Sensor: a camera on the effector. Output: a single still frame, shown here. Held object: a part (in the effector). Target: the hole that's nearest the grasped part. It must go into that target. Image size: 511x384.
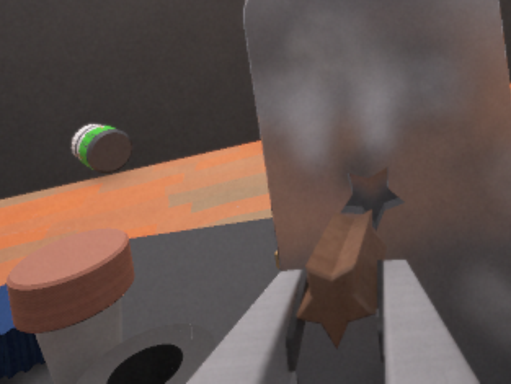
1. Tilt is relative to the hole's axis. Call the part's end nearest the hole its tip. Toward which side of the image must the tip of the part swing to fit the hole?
Left
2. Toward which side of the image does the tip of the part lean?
Right
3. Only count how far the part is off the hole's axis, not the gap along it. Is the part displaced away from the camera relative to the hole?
Yes
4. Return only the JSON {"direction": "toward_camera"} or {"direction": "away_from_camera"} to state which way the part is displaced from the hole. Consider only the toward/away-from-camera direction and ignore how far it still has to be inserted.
{"direction": "away_from_camera"}
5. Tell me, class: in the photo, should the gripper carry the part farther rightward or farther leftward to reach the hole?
It should carry it farther rightward.
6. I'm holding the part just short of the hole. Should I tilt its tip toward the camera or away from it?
Toward the camera.
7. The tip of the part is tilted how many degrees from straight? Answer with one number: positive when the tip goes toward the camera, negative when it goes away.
-10°
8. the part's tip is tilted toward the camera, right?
no
